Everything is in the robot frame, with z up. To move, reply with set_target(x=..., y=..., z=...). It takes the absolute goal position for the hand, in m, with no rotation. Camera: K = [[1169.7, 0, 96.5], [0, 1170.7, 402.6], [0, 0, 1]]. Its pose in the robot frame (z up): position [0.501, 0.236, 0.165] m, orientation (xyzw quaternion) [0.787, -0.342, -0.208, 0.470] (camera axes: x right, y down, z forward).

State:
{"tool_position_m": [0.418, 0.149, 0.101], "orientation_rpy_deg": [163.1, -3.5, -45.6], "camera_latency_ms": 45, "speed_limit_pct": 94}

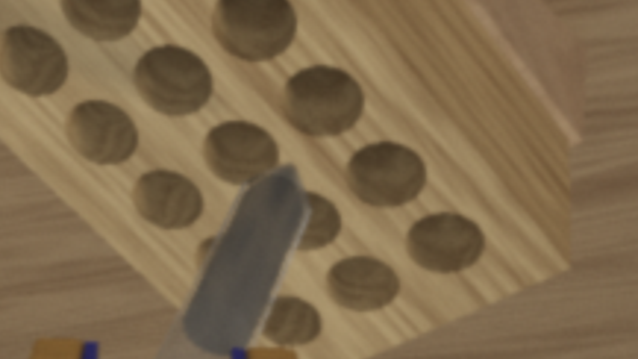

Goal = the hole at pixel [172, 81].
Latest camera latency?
45 ms
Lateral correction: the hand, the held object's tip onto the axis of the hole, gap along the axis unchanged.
set_target(x=0.409, y=0.166, z=0.095)
